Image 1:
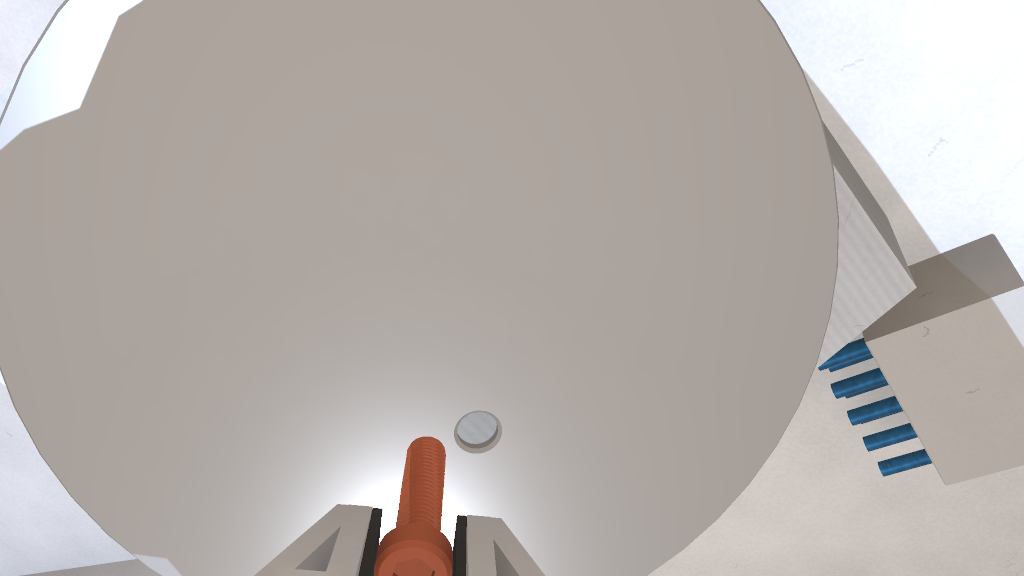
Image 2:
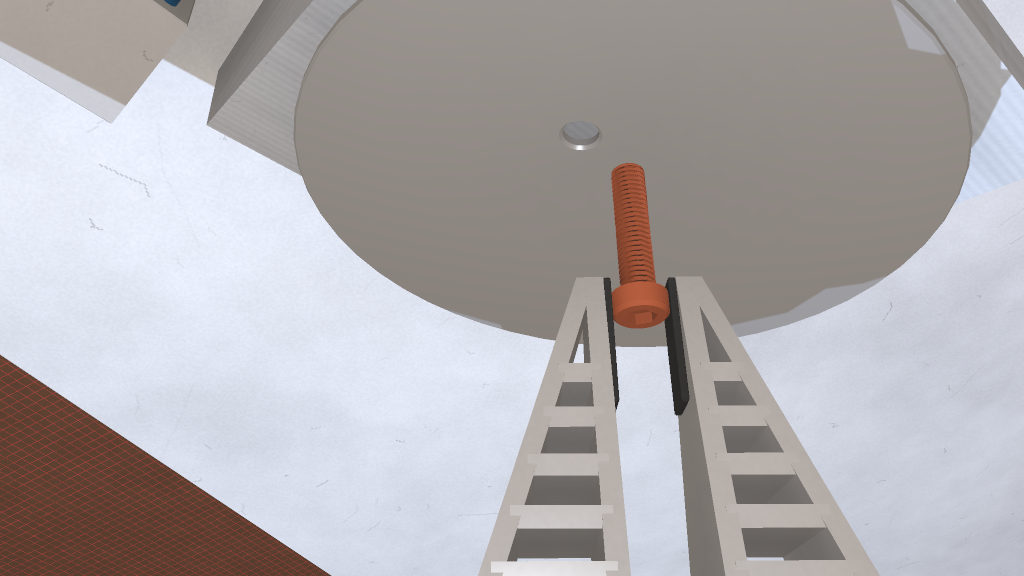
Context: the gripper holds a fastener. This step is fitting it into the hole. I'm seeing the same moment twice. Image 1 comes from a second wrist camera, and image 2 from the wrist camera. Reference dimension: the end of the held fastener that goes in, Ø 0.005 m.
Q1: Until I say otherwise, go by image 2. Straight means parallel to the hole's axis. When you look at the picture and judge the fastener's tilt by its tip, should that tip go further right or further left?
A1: The tip should go further right.

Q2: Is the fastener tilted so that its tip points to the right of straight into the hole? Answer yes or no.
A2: no

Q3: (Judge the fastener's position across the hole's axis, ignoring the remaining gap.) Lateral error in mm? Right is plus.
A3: 7.3 mm
